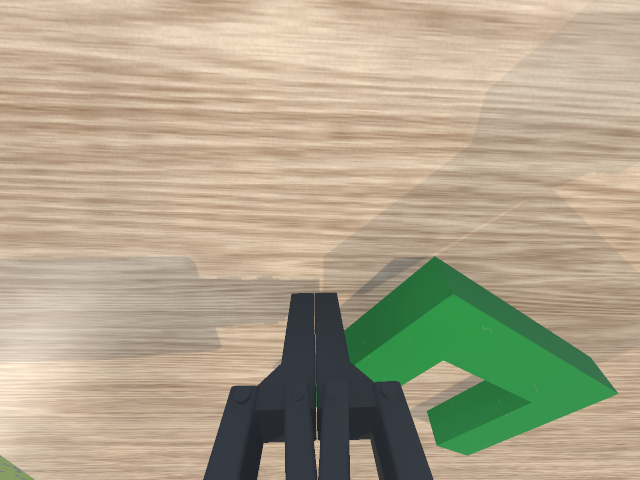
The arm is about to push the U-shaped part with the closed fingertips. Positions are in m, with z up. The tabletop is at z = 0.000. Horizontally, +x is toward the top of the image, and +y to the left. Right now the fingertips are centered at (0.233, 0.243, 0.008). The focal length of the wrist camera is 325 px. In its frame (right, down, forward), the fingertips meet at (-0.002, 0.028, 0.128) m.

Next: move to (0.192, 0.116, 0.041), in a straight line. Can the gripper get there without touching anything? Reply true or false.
false

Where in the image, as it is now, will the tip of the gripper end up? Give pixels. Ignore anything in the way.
(635, 436)
